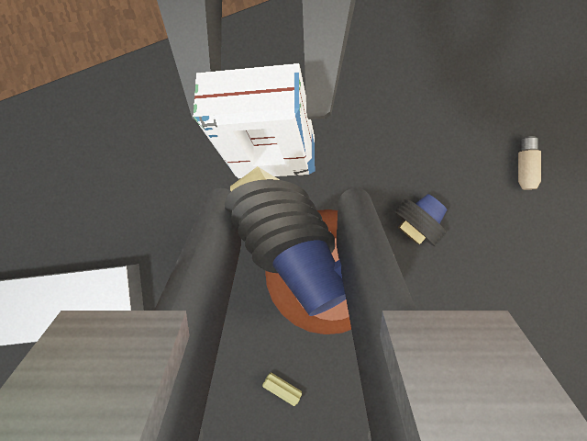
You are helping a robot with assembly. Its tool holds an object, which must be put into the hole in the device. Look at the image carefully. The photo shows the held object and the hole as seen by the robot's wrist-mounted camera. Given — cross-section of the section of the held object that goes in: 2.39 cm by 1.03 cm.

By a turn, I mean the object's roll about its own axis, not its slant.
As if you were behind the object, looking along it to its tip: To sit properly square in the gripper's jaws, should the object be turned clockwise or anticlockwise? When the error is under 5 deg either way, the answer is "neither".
Clockwise

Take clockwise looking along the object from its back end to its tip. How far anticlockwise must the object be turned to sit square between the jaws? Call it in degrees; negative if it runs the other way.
-23

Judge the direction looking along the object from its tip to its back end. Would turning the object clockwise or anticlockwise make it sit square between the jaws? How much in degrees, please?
23 deg anticlockwise

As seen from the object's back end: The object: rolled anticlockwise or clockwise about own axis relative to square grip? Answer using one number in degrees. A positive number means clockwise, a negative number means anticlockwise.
-23
